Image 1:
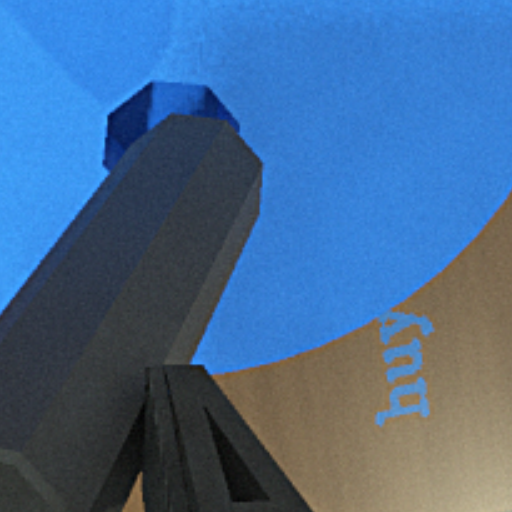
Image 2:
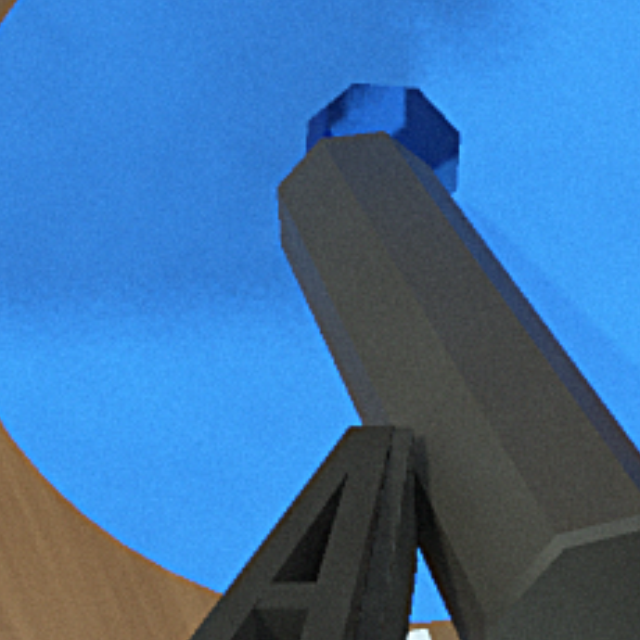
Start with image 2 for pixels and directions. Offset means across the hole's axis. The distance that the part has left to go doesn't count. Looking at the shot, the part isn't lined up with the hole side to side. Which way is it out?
Left

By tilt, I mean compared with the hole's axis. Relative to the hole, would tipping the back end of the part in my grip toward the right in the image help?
No

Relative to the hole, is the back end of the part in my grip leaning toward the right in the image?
Yes

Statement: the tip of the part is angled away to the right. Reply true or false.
false

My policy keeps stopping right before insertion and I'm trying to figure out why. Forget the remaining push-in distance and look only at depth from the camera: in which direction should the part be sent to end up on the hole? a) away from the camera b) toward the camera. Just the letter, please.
b
